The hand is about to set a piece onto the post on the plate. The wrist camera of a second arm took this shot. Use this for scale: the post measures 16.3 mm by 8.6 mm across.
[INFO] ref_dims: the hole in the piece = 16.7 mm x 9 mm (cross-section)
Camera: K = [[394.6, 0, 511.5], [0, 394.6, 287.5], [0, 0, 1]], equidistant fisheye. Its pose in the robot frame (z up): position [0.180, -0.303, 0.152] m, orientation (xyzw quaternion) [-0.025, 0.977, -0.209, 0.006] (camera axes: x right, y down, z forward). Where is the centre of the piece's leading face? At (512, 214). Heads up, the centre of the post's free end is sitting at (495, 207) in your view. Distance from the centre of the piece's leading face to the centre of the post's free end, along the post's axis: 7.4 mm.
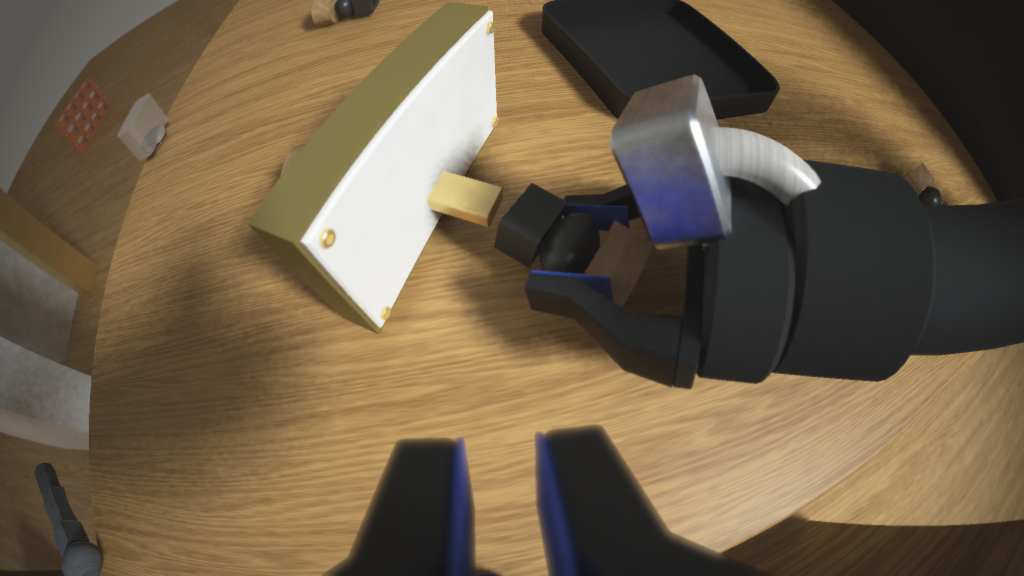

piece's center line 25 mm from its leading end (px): (567, 246)
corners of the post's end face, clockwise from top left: (502, 185), (503, 198), (488, 229), (486, 216)
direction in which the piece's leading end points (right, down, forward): [-0.85, -0.51, 0.13]
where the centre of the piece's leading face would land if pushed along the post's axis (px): (495, 209)
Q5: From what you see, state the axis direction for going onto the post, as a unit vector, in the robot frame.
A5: [0.95, -0.31, 0.00]
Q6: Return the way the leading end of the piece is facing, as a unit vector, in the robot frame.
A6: [0.87, -0.48, 0.09]
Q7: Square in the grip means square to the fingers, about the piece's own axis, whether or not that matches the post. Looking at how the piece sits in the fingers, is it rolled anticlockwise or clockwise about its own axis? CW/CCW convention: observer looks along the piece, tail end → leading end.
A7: anticlockwise
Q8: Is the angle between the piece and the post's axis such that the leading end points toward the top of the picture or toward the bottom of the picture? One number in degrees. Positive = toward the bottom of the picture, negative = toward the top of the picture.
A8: -12
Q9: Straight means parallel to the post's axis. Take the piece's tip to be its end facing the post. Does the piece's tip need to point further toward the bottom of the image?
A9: Yes
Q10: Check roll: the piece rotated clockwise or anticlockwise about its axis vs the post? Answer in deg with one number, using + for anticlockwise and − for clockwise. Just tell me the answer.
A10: -8
